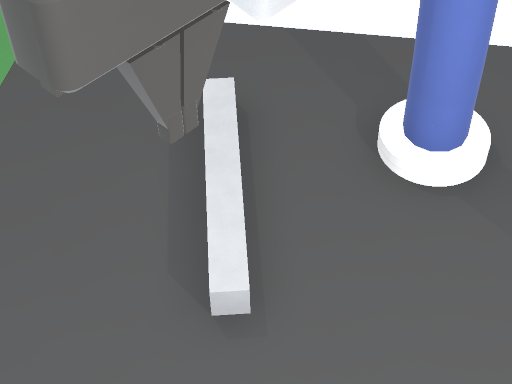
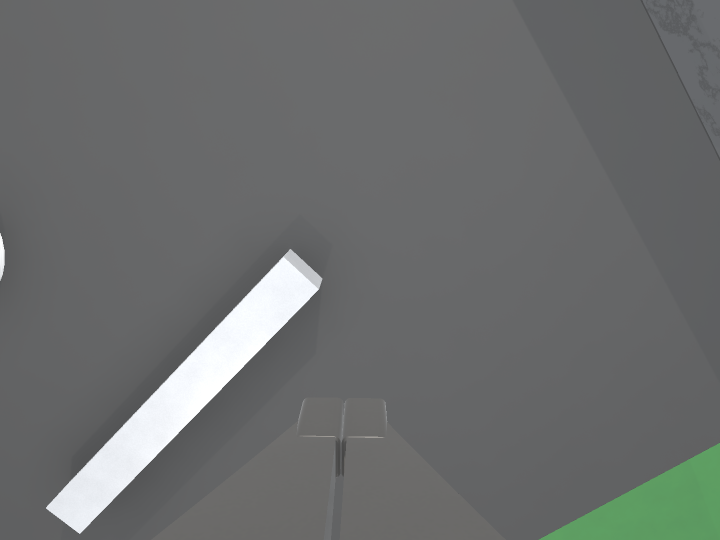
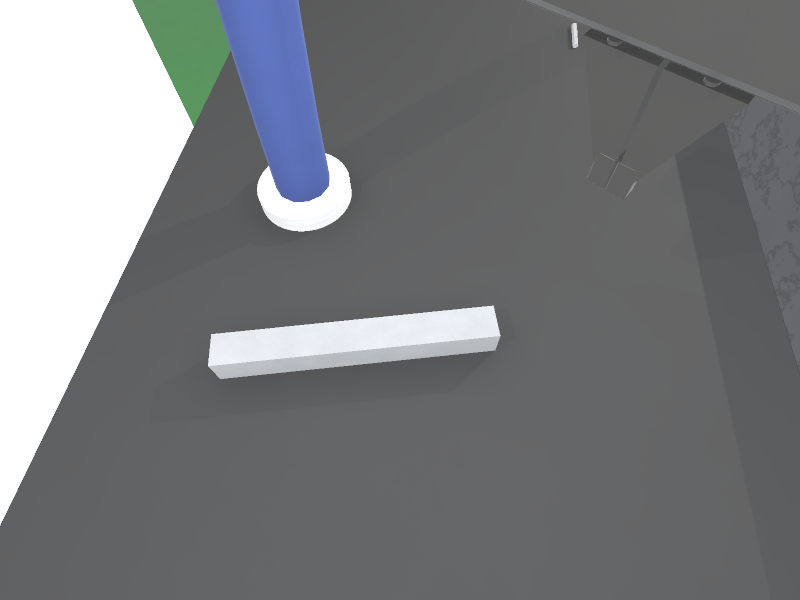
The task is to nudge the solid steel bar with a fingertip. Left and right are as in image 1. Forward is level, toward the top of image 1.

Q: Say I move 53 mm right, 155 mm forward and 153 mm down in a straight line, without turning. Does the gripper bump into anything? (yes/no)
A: no
